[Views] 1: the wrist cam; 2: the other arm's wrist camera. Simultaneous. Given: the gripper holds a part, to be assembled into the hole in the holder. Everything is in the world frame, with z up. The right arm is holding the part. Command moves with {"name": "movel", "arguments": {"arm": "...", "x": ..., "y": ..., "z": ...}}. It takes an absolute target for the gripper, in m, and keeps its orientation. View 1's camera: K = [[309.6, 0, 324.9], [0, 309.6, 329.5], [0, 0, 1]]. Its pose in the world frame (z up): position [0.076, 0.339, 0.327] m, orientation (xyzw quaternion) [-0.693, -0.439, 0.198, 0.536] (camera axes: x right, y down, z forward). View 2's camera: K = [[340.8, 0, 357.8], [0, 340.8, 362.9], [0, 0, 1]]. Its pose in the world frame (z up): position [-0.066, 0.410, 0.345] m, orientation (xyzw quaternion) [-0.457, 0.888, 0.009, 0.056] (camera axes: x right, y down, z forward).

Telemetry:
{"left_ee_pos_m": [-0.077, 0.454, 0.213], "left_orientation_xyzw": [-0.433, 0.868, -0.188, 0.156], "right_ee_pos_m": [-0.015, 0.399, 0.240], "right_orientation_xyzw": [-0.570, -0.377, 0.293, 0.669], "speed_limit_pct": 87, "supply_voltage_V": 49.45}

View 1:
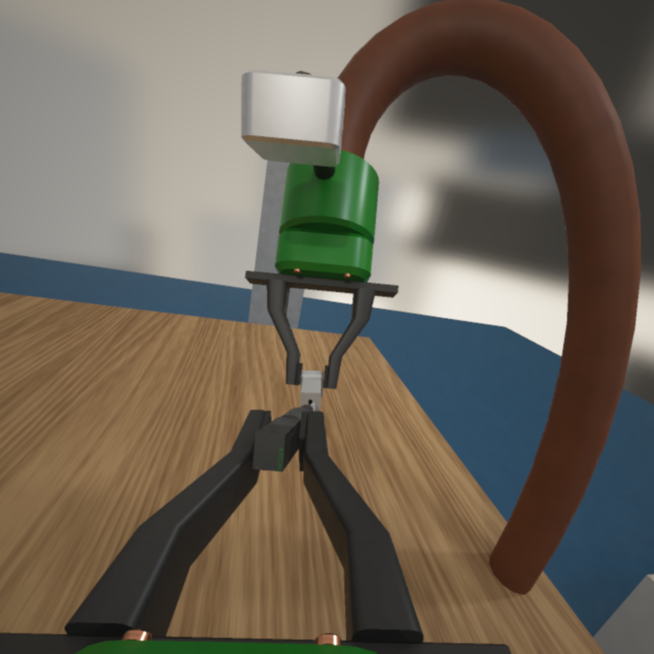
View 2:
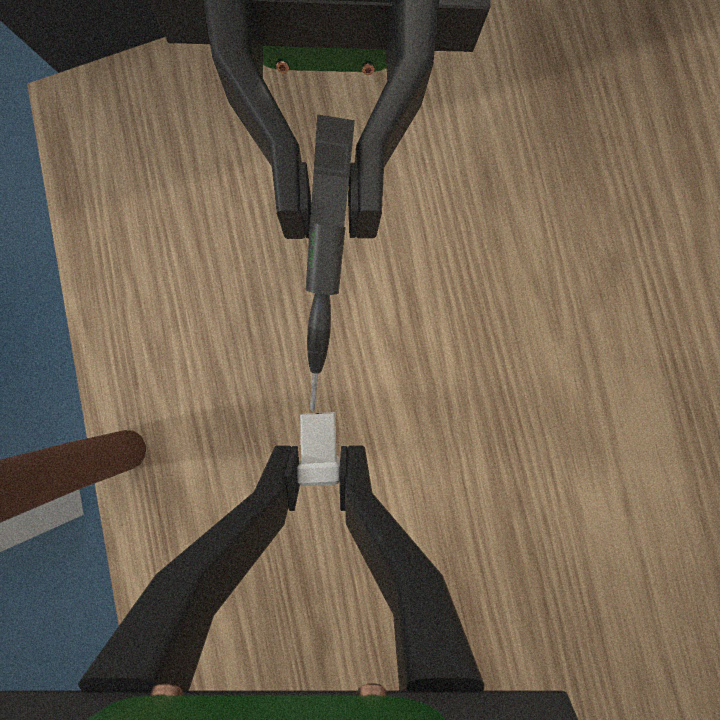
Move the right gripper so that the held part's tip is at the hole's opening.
{"name": "movel", "arguments": {"arm": "right", "x": -0.018, "y": 0.398, "z": 0.241}}
